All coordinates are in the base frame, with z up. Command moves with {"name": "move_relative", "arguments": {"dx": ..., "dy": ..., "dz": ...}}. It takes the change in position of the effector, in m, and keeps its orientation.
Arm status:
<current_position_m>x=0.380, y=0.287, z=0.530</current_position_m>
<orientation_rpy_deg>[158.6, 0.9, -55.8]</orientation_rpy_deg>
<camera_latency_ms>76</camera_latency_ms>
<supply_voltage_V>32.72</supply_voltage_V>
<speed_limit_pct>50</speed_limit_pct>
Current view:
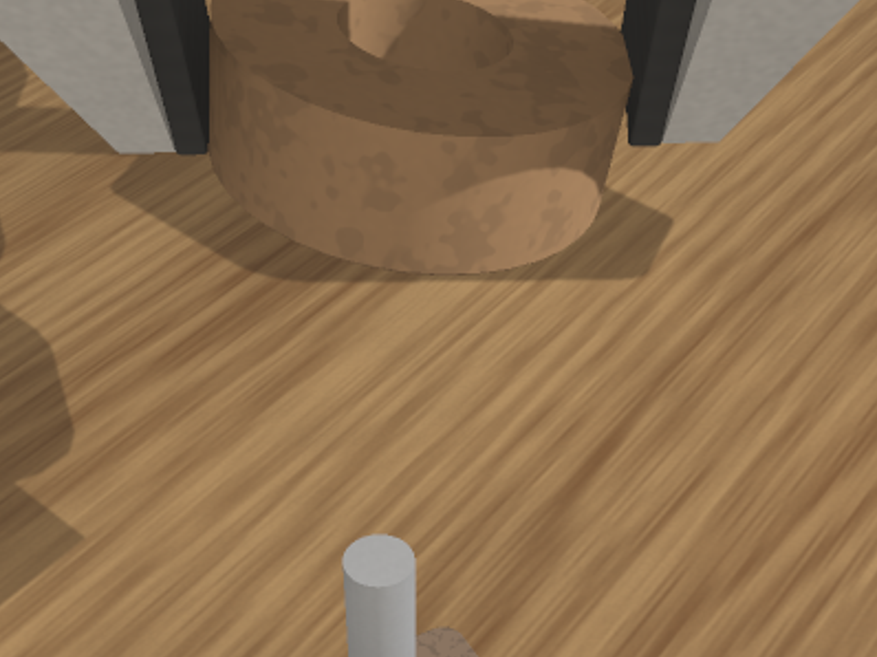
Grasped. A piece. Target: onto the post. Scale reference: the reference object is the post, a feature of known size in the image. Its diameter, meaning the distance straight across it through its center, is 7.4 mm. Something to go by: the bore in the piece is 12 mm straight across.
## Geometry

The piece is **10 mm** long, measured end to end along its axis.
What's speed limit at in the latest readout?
50%

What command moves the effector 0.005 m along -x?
{"name": "move_relative", "arguments": {"dx": -0.005, "dy": 0.000, "dz": 0.000}}
